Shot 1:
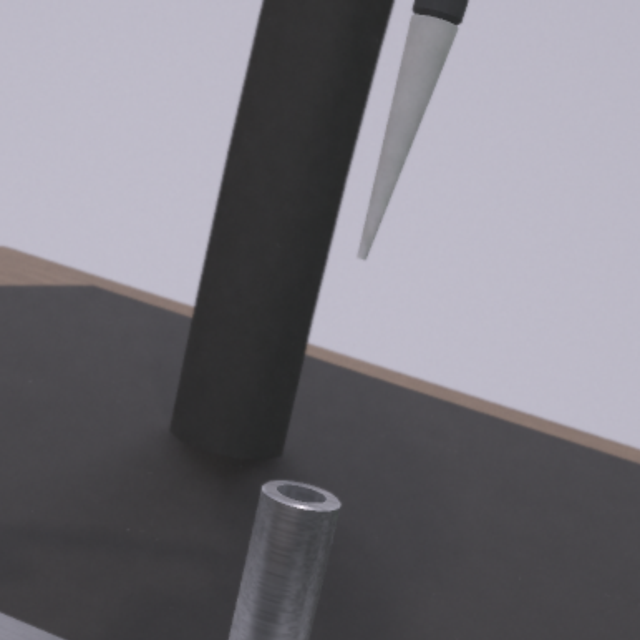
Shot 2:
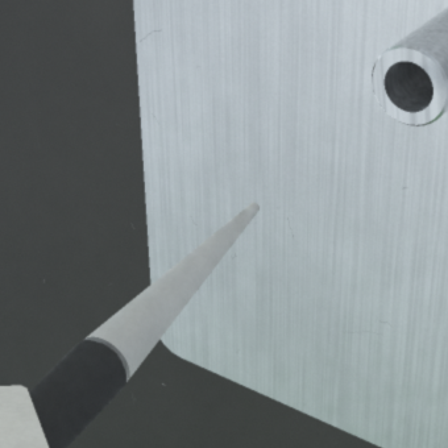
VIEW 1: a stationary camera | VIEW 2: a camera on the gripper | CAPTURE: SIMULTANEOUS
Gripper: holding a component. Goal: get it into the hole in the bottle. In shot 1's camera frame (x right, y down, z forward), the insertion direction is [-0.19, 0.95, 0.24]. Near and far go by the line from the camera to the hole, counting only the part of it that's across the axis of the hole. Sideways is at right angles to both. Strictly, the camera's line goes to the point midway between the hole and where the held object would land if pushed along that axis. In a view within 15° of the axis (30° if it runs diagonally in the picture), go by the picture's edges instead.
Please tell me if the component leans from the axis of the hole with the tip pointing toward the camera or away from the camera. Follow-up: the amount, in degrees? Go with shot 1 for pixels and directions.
toward, 5°
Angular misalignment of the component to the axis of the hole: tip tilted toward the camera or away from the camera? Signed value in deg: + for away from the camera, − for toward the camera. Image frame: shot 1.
-5
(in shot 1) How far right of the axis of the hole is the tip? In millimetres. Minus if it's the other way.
1.0
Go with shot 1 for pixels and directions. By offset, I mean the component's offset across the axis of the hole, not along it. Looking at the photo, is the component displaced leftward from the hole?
No
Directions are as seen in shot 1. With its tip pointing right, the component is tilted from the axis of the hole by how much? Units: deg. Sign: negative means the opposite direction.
-4
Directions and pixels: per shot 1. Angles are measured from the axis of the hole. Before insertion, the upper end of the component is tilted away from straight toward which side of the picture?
Right
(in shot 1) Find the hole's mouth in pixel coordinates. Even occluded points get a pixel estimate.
(301, 493)
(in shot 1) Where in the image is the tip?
(361, 259)
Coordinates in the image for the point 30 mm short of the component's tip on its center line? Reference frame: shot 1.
(419, 71)
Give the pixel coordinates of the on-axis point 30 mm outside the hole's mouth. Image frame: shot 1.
(341, 318)
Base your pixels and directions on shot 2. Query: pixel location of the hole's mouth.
(408, 87)
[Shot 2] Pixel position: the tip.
(254, 207)
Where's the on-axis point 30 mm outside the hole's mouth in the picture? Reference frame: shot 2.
(296, 169)
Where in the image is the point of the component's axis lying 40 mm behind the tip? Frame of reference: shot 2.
(93, 373)
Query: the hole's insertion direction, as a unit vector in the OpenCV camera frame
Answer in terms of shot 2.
[0.70, -0.50, 0.51]
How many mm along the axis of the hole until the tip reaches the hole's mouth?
39.9 mm
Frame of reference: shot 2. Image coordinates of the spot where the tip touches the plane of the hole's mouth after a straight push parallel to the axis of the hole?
(408, 93)
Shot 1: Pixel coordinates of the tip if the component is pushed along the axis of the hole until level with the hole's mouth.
(307, 495)
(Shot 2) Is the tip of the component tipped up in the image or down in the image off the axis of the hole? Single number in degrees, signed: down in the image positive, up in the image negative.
-7
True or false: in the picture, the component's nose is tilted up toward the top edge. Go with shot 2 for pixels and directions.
True
